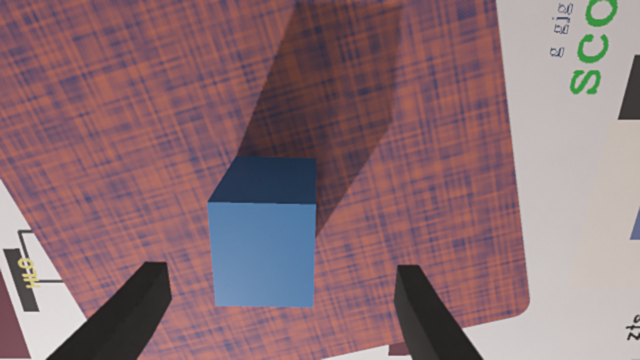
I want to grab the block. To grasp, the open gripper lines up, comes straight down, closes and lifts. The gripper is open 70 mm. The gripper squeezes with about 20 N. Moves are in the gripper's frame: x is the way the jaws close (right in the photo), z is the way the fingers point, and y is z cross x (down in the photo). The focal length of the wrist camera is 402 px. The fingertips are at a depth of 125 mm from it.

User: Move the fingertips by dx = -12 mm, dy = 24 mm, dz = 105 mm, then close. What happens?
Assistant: It's held firmly, and lifts cleanly.

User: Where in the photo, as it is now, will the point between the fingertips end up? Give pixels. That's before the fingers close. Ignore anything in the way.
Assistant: (278, 208)

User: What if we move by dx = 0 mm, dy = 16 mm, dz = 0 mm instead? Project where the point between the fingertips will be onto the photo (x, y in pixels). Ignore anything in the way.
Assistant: (283, 323)

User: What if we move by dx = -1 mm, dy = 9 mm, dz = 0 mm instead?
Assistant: (281, 306)

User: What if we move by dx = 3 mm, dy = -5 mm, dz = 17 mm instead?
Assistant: (294, 240)

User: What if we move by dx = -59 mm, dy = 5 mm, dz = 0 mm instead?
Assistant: (95, 293)
